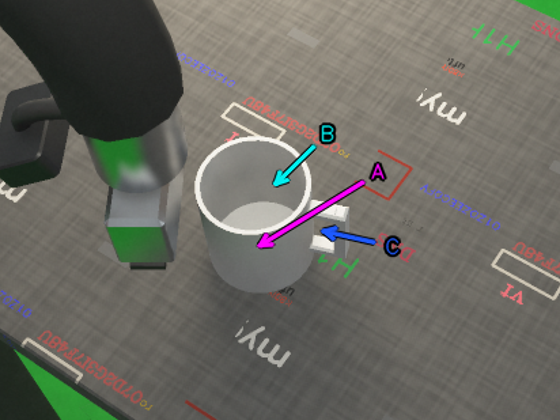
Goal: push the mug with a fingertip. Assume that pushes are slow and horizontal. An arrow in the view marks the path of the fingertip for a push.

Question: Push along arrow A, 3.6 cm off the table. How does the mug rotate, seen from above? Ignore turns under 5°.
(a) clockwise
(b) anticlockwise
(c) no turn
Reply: a
